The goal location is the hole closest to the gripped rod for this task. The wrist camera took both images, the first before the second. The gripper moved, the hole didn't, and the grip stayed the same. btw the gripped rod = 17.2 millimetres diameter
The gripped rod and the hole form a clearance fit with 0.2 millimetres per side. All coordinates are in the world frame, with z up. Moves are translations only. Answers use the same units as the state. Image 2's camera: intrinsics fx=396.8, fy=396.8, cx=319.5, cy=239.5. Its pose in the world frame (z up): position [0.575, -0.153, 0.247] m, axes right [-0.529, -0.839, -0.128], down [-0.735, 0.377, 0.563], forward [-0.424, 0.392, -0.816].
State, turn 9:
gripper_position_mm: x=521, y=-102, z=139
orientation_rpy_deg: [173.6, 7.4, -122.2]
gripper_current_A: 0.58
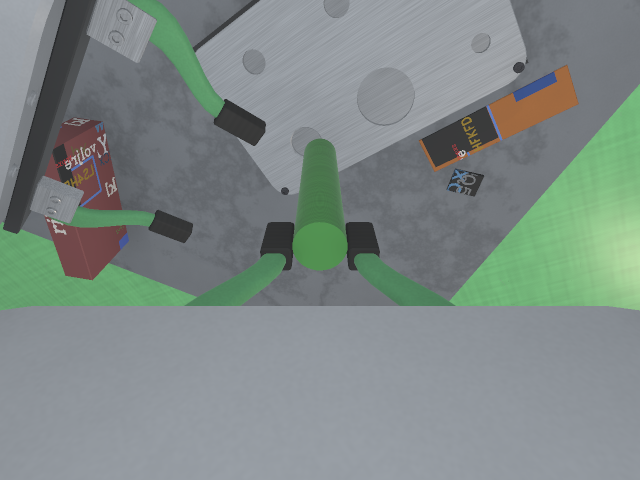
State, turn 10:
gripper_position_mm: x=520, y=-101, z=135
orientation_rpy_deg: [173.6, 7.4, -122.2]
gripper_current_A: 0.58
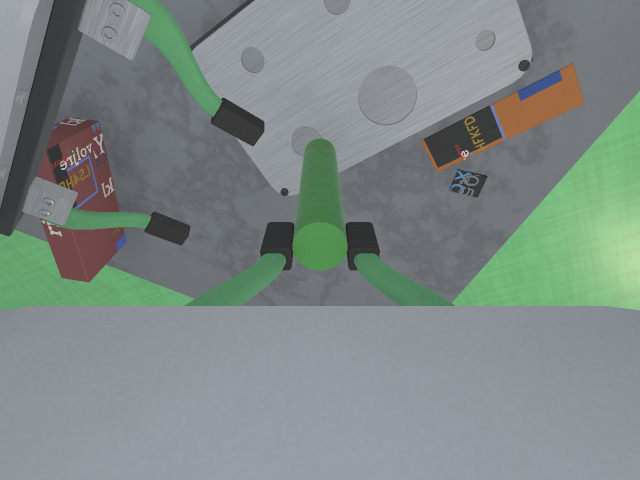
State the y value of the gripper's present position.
-101 mm

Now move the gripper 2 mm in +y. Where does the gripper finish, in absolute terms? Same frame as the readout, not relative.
x=520, y=-99, z=135

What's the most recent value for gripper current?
0.58 A

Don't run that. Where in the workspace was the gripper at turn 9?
x=521, y=-102, z=139
